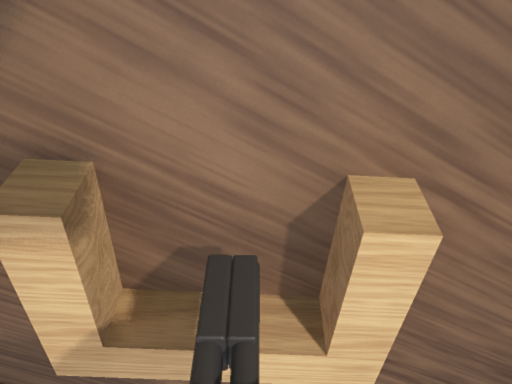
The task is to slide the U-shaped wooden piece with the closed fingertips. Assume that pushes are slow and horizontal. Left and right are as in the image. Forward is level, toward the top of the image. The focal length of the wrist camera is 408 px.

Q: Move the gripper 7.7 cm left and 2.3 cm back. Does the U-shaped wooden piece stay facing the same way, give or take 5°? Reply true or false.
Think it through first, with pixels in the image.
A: The push goes from [233, 271] to [42, 308].
In the image, it goes mostly left.
The center of mass is at [218, 304]. Projected to the push's height, it's at [217, 315].
The push's line passes above the center of mass.
Pushing left, above the center of mass, turns it counterclockwise.
Answer: false

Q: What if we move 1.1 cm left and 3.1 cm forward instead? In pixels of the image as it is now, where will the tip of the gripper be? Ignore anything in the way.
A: [194, 204]
